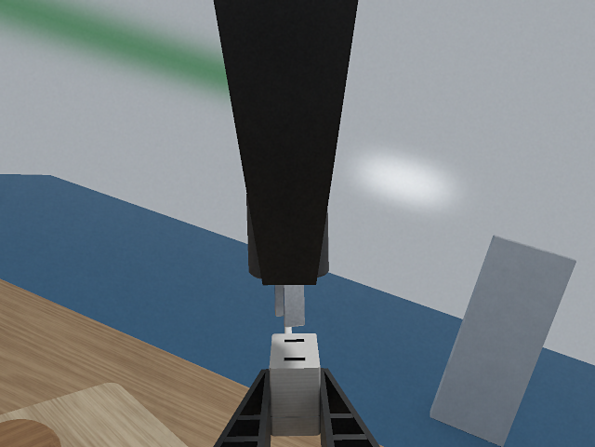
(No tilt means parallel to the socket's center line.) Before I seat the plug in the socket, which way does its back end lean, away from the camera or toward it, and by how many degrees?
Away from the camera, by 8 degrees.
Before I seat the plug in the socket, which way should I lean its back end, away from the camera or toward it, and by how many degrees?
Toward the camera, by 8 degrees.
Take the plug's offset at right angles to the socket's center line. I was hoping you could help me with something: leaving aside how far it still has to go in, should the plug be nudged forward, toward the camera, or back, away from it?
back
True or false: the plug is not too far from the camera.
True
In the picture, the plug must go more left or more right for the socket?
More right
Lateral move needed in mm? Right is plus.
2 mm
